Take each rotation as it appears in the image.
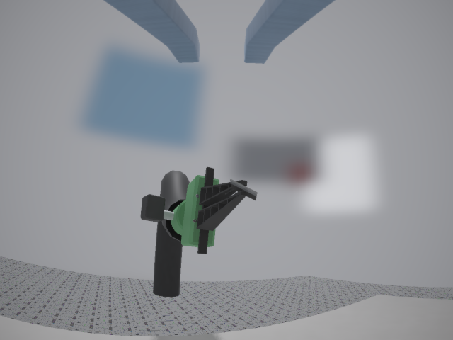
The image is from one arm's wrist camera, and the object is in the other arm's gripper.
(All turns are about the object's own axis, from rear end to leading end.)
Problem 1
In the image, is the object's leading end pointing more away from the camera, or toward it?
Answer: Toward
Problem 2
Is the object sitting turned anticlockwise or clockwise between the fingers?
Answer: Clockwise
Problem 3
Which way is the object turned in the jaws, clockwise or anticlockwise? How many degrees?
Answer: Clockwise, 25°
